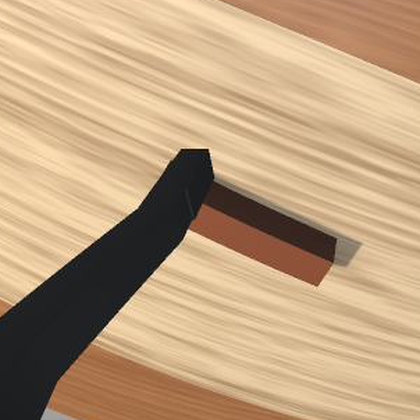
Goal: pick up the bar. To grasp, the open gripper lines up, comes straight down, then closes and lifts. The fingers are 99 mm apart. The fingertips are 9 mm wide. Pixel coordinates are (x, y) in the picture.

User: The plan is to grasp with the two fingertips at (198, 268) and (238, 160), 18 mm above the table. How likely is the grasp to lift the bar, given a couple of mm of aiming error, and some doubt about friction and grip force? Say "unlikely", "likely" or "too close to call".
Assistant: likely
